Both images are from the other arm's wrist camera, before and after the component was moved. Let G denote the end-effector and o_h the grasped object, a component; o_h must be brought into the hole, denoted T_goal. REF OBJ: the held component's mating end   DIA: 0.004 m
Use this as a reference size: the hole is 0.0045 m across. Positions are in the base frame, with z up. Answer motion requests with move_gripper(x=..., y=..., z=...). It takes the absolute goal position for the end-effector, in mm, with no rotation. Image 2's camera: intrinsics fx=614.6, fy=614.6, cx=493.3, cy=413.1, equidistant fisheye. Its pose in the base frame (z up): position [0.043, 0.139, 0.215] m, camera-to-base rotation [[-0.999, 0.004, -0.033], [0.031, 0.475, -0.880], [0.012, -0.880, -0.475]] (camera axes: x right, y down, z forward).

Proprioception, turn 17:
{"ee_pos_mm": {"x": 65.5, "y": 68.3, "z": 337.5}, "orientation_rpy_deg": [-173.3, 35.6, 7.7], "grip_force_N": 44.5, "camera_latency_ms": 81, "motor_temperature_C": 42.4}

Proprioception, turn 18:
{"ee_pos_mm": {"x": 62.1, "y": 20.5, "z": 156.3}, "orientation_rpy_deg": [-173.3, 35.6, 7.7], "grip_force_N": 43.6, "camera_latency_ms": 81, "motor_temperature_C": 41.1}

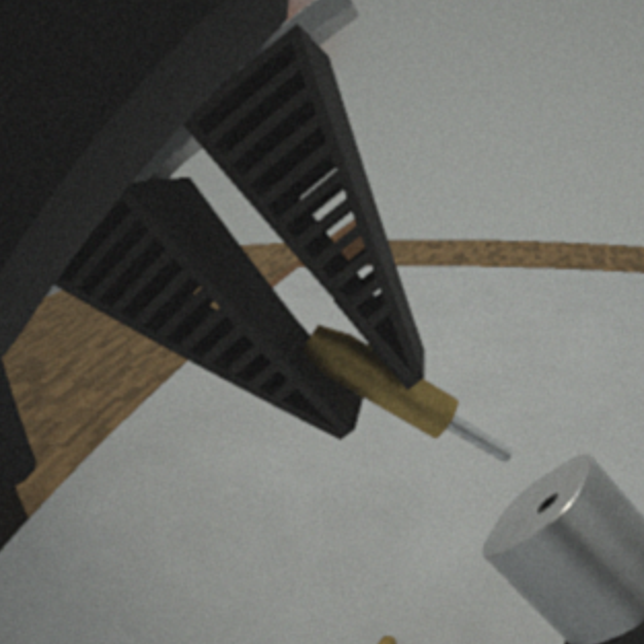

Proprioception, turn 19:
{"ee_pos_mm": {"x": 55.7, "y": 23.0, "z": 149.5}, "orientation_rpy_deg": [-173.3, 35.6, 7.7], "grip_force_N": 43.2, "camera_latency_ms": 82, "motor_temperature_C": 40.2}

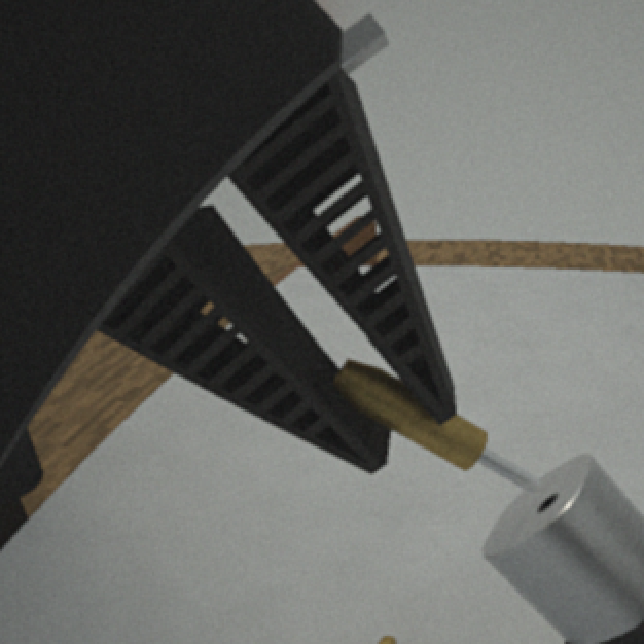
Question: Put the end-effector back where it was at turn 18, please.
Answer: move_gripper(x=62.1, y=20.5, z=156.3)
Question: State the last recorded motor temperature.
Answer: 40.2 C
